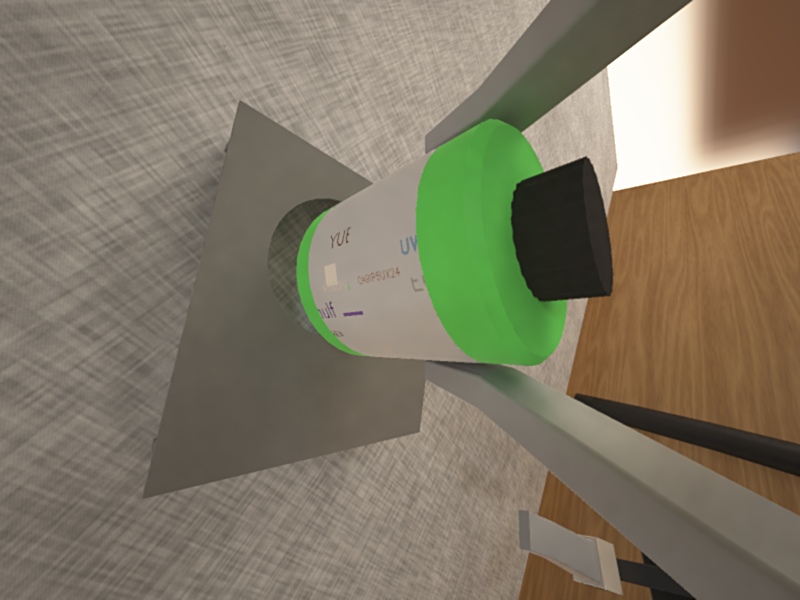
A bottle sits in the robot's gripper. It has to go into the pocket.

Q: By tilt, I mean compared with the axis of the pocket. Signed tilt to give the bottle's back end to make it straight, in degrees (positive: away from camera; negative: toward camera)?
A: -2°
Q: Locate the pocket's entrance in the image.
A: (338, 267)
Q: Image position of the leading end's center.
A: (364, 280)
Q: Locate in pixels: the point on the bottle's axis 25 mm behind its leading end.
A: (416, 268)
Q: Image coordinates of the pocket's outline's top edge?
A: (330, 198)
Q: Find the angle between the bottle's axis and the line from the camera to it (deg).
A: 40
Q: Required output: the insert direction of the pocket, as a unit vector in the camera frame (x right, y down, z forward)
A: [-0.72, 0.01, 0.69]
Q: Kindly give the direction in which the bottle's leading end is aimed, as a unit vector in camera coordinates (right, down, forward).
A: [-0.73, 0.11, 0.67]
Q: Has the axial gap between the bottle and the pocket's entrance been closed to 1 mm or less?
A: no
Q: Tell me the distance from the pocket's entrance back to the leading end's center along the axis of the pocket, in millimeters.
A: 16.9
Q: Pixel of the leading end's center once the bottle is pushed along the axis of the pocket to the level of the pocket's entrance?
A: (338, 281)
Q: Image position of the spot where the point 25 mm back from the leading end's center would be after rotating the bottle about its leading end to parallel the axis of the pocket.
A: (415, 276)
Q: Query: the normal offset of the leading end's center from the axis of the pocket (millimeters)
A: 5.6
